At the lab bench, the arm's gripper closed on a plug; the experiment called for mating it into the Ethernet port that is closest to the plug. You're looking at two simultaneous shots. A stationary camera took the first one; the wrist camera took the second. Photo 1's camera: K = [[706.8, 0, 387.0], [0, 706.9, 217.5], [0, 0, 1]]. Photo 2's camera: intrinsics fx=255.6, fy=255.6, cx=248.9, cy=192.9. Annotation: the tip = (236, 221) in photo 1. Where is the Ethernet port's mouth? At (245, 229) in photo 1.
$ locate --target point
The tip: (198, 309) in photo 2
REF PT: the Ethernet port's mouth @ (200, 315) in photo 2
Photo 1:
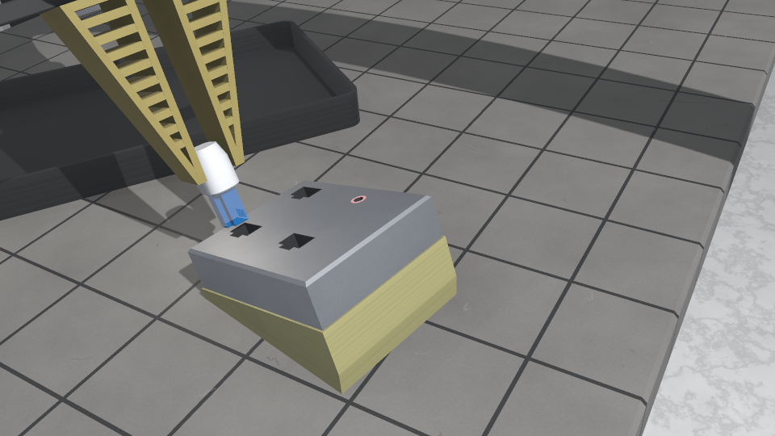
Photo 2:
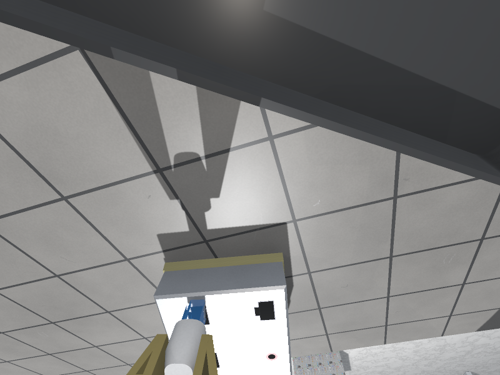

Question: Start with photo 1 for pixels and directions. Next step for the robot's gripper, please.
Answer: Swing the plug's rear end 3° right and 6° closer to the camera, pivoting on its tip. Twist it 6° counterclockwise, as seen from its rear end. Move the plug 2 mm right and 6 mm closer to the camera. Then guide it straight in.

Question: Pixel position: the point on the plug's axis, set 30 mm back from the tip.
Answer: (204, 154)

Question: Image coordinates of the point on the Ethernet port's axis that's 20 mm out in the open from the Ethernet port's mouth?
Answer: (227, 184)

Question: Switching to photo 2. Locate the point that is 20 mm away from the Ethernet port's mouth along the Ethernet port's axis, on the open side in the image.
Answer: (191, 355)

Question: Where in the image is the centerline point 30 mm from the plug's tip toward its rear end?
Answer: (181, 369)

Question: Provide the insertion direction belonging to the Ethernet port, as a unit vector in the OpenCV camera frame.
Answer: [0.00, -0.40, 0.92]

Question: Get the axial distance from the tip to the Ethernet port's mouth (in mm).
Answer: 2 mm

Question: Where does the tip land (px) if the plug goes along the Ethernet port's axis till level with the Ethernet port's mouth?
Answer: (199, 305)

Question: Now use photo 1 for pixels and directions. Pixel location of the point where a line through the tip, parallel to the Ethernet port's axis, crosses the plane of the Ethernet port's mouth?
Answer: (238, 226)

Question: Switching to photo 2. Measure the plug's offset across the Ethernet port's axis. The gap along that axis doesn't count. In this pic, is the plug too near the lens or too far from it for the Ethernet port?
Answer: Too near

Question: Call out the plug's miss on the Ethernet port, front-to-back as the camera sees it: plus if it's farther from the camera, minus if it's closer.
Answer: -6 mm
